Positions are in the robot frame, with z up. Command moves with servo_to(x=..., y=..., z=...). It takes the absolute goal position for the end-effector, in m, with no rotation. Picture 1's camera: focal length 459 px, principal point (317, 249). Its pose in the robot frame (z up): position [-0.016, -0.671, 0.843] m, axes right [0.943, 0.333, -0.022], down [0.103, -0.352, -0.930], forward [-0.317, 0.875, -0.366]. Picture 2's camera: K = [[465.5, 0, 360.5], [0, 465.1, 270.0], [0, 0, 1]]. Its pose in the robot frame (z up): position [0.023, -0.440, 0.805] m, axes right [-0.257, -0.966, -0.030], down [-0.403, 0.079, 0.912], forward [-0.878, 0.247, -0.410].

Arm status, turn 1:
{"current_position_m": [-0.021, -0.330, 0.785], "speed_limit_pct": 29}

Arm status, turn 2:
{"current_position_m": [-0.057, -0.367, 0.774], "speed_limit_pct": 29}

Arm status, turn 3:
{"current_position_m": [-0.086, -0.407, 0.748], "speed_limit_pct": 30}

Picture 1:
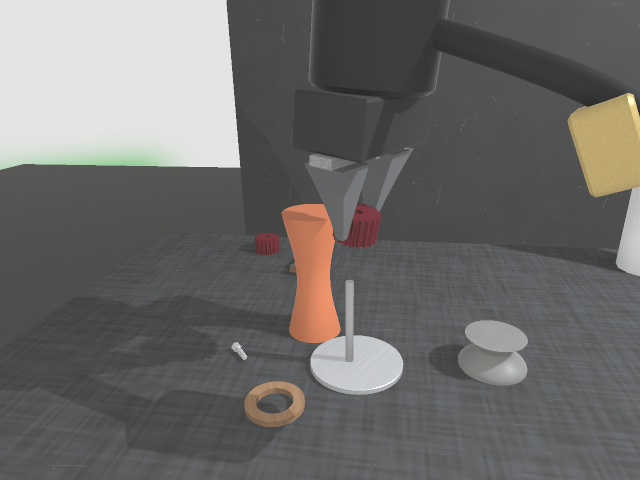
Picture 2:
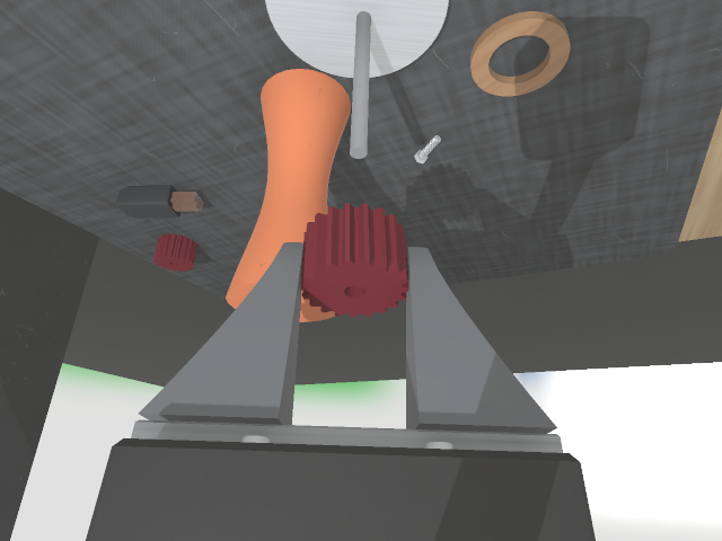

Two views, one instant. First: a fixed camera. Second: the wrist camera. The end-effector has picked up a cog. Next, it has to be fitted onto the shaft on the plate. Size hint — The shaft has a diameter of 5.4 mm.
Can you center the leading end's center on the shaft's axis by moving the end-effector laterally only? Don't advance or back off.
servo_to(x=-0.089, y=-0.406, z=0.748)
